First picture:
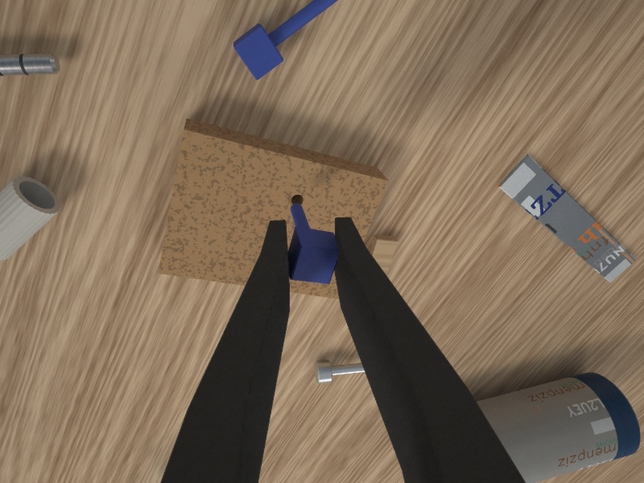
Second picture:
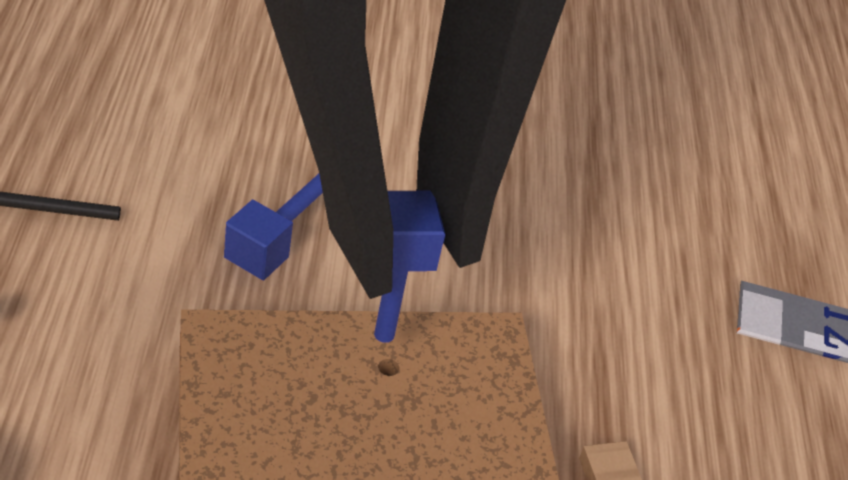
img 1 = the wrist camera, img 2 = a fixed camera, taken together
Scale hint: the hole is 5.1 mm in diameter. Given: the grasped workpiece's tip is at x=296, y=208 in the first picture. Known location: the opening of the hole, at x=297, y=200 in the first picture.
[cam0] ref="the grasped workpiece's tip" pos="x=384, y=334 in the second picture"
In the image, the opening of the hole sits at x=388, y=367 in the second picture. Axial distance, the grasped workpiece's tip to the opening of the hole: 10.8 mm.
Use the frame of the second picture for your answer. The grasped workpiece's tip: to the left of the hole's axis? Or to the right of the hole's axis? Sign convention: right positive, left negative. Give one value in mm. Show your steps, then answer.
Leading end at x=384, y=334, hole at x=388, y=367
Gap along the axis ≈ 10.8 mm
Pushed straight in, it lands at x=378, y=364
Its miss has a component of 10.8 px left
Scale that way ≈ 4.28 px/mm
Offset = 10.8 / 4.28 = 2.5 mm
Final answer: -2.5
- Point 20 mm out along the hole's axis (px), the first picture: x=305, y=223
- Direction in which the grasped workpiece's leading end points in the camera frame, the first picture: [-0.20, -0.50, 0.84]
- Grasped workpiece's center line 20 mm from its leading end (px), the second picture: x=396, y=275
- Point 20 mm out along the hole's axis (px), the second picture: x=400, y=311
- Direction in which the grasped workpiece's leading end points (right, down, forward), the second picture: [-0.15, 0.69, 0.70]
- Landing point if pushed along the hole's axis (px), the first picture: x=292, y=197
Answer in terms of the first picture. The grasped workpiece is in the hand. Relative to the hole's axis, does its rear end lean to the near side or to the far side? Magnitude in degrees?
0°
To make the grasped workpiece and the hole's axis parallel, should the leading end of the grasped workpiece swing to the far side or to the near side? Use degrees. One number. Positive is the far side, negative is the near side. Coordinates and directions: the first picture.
0
